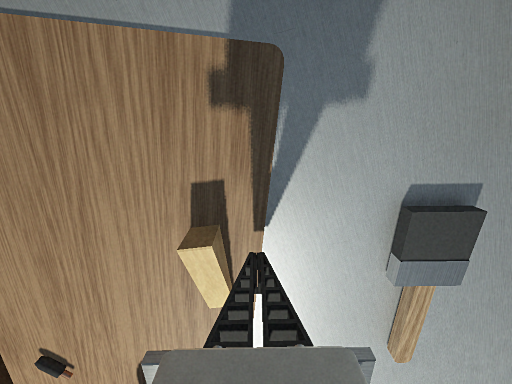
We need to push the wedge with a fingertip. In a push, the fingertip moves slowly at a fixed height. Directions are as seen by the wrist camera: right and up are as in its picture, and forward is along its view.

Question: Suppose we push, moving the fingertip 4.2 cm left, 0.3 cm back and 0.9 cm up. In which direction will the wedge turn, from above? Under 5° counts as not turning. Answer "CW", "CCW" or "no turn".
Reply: CCW
